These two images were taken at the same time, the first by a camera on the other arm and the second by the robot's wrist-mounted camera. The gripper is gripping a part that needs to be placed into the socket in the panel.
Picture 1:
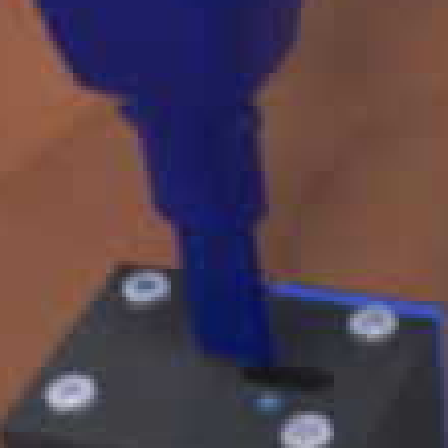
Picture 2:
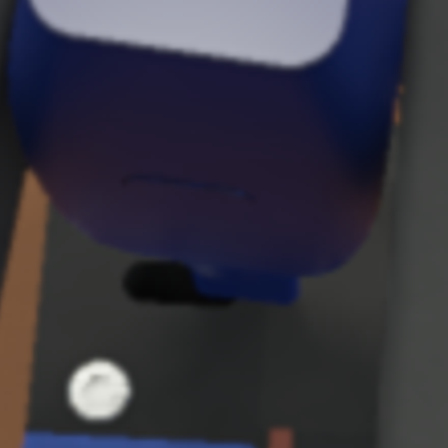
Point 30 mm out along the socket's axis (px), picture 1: (245, 96)
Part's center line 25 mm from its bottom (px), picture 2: (236, 199)
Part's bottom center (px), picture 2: (247, 286)
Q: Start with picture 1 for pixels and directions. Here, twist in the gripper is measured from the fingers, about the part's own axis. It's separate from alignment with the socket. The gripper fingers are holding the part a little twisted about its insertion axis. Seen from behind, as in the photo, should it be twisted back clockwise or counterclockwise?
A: Counterclockwise
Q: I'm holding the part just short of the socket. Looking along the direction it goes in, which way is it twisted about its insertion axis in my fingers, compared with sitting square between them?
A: Clockwise
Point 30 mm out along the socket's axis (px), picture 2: (168, 204)
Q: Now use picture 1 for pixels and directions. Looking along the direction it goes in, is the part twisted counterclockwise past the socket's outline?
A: No.
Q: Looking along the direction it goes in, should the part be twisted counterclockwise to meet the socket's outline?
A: Yes.
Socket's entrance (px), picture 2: (182, 283)
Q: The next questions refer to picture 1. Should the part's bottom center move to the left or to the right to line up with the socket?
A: Right
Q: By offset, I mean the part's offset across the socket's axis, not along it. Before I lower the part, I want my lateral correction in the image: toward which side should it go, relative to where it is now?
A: The right.
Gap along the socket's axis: 1.9 mm
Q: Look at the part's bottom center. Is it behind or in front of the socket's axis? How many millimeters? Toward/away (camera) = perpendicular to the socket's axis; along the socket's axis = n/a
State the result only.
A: 2.7 mm behind
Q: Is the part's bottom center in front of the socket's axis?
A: No
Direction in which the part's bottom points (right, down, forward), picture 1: [0.09, 0.64, 0.76]
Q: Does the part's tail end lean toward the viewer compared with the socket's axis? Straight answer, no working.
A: Yes
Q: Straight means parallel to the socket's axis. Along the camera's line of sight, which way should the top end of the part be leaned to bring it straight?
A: Away from the camera
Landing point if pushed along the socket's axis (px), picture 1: (238, 367)
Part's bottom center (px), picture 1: (235, 351)
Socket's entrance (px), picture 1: (287, 376)
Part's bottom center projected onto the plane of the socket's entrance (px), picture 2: (248, 290)
